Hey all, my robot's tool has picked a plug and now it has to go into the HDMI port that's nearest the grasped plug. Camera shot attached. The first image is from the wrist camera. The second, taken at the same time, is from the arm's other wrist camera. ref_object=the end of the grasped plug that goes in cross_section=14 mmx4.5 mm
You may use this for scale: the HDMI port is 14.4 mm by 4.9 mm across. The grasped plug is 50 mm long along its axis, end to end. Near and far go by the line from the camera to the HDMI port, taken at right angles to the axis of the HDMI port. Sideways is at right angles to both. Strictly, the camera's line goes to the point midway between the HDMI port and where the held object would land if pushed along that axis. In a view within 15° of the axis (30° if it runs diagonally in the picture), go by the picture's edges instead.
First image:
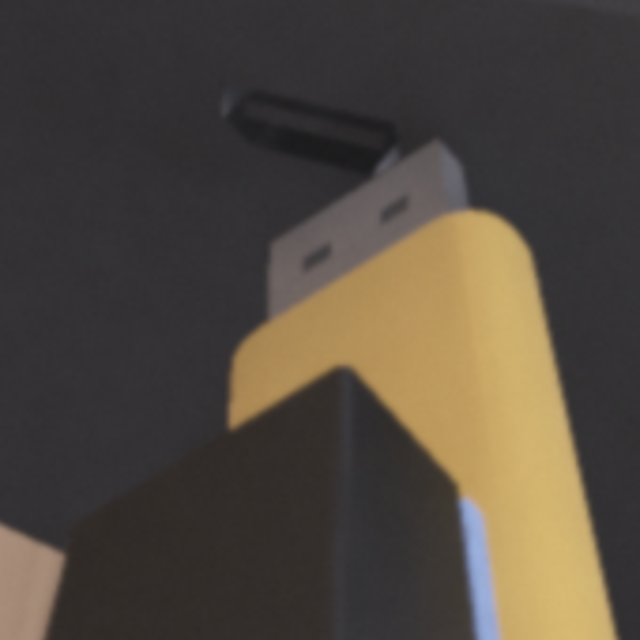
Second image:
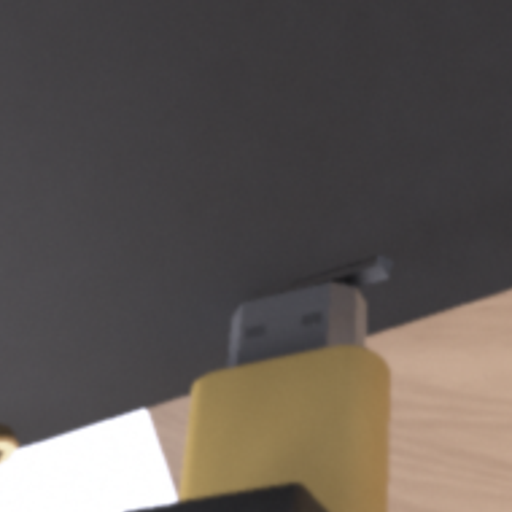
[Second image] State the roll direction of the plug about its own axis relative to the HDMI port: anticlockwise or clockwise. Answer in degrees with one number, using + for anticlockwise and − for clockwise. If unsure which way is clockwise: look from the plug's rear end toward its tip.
+31.1
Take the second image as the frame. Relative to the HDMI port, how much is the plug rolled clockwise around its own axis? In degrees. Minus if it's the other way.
-31.1
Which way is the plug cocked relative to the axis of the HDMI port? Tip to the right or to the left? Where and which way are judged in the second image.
Right
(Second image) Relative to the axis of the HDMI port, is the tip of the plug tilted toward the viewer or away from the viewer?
Away
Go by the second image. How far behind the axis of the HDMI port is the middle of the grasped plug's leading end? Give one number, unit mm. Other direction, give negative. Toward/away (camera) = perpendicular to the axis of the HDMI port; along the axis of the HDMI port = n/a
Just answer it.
-5.2
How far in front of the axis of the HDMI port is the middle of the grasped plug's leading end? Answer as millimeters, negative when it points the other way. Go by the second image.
+5.2
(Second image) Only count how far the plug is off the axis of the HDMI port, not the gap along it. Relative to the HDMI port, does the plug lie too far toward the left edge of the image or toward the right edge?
It lies too far toward the left edge.
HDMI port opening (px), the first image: (307, 131)
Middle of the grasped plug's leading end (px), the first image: (372, 212)
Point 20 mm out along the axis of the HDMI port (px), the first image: (147, 321)
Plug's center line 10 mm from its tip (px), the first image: (380, 323)
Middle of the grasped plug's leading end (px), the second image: (295, 304)
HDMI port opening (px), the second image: (334, 281)
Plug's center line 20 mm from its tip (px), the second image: (282, 476)
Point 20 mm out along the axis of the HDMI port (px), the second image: (418, 435)
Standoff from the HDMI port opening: 2.9 mm
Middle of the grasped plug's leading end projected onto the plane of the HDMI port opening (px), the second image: (283, 281)
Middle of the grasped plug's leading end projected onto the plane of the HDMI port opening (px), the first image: (390, 186)
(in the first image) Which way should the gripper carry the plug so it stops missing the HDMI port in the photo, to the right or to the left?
It should carry it to the left.
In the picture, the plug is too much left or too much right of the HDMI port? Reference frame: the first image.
Too much right
